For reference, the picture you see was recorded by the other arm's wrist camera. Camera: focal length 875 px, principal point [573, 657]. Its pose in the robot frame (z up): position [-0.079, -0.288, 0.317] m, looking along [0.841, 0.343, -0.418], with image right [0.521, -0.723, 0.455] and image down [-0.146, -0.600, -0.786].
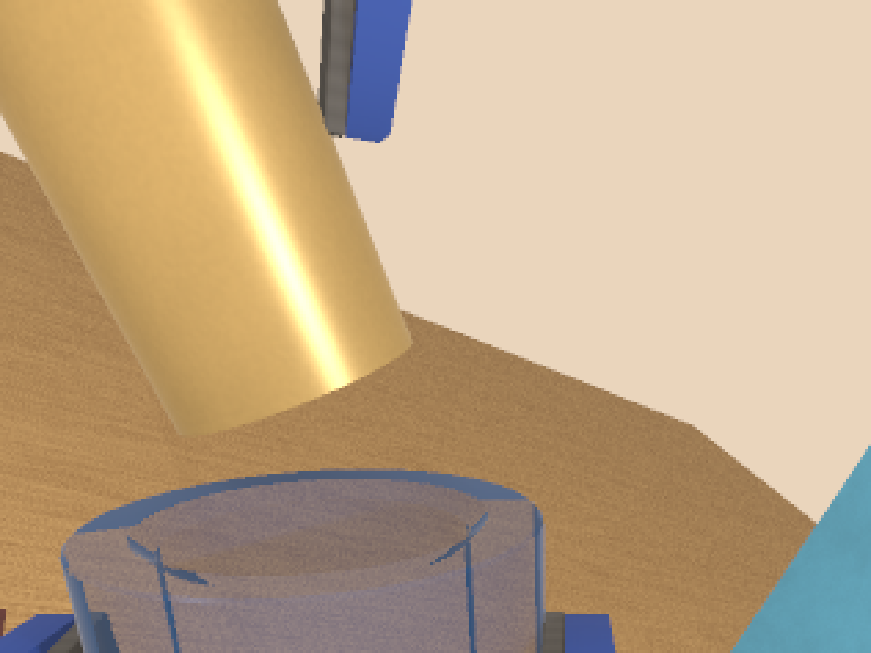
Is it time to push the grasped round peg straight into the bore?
Not yet. Tilt the grasped round peg's back end 19° to the right, pivoting on its tip. Shift the grasped round peg 22 mm nearer to the camera. Then guide it straight in.

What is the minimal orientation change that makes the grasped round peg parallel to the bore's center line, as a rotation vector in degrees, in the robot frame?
[11, 14, -4]

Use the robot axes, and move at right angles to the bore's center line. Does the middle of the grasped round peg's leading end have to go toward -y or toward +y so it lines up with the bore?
-y

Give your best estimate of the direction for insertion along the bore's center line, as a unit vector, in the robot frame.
[0.22, -0.40, -0.89]

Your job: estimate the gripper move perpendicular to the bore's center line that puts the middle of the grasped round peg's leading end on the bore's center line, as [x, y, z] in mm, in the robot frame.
[-13.9, -16.6, 4.1]

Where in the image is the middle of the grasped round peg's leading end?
[297, 385]

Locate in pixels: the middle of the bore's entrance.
[316, 518]

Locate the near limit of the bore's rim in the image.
[322, 565]

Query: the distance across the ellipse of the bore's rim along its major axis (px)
319

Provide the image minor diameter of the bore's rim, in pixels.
82

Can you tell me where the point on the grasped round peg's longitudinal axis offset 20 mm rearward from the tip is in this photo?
[212, 205]

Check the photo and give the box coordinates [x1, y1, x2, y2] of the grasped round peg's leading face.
[178, 339, 412, 436]

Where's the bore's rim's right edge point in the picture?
[466, 507]

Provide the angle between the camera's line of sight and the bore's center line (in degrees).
75

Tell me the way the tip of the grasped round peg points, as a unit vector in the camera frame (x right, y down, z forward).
[0.30, 0.82, 0.49]

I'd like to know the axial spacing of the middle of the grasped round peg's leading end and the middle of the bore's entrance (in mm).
10

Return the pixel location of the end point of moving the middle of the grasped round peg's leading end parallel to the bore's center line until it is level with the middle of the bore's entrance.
[308, 472]

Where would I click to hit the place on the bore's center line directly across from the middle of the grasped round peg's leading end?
[303, 414]
